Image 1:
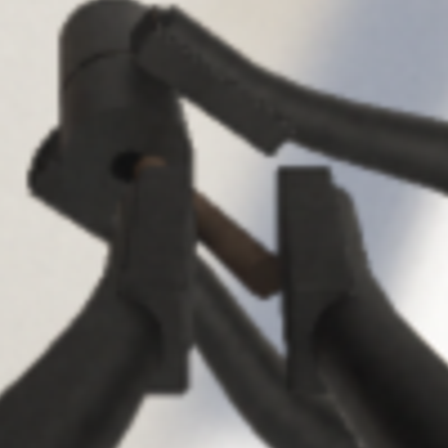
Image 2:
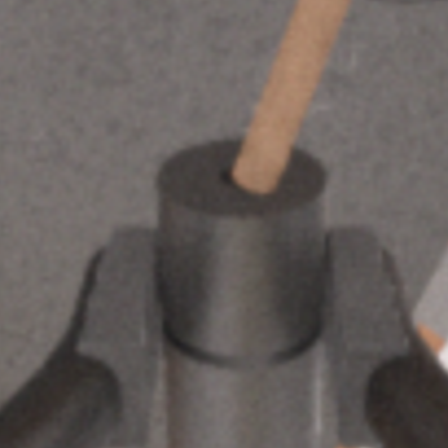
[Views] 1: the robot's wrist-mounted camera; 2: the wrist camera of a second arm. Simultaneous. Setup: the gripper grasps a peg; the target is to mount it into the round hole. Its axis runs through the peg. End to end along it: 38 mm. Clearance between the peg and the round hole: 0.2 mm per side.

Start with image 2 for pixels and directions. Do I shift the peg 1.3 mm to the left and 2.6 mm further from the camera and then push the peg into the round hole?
No. Swing the peg's back end 18 degrees to the left and 4 degrees further from the camera, pivoting on its tip. Then make that move, and push it straight in.
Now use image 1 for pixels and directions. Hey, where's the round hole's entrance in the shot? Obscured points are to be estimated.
(128, 166)
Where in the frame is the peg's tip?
(150, 172)
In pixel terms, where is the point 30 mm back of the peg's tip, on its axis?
(236, 249)
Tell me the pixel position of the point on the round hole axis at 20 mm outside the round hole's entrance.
(139, 250)
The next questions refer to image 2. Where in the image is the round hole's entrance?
(242, 175)
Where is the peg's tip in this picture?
(254, 179)
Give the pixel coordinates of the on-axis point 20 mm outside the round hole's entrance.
(241, 1)
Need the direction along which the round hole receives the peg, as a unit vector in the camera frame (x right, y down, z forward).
[0.01, 0.92, 0.39]
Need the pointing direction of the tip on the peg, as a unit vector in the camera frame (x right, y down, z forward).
[-0.30, 0.85, 0.44]
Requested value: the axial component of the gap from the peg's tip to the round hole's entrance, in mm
0.9 mm
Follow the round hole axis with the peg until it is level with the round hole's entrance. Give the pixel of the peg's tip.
(254, 186)
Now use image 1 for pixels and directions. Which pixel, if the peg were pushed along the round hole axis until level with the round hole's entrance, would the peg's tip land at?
(149, 169)
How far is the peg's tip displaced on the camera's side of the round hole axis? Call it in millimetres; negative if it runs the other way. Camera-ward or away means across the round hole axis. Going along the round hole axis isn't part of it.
-0.9
